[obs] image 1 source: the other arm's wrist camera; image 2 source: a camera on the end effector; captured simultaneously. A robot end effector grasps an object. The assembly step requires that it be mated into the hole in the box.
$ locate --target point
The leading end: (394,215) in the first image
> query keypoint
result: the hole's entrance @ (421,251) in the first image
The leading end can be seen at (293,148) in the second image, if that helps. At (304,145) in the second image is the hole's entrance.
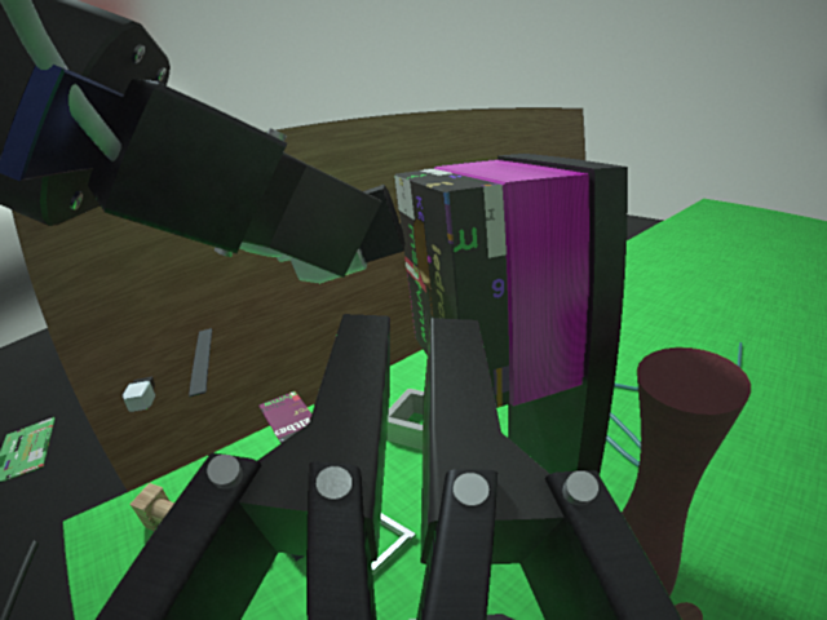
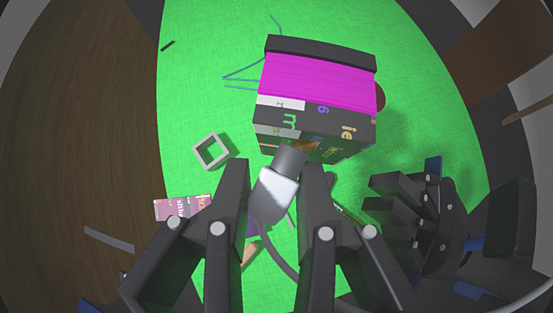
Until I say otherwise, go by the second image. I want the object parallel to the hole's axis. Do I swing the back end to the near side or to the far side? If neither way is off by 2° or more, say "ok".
Near side
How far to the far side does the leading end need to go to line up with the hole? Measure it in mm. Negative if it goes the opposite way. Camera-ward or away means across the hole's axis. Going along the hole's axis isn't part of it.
11.7
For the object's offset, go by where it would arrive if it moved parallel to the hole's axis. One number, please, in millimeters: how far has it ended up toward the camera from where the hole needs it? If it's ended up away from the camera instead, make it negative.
+11.7 mm
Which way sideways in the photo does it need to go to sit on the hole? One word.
right
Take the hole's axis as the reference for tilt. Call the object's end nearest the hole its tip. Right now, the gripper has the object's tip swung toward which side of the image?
Right
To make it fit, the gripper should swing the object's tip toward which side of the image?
Left
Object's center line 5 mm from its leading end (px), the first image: (379,220)
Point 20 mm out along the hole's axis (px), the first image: (356,263)
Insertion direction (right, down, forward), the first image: [0.96, -0.20, 0.19]
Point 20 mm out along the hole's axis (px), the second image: (299,183)
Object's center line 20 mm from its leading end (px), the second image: (275,187)
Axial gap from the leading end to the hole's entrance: 5.5 mm
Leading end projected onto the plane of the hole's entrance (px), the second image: (295,137)
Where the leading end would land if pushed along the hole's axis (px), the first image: (412,212)
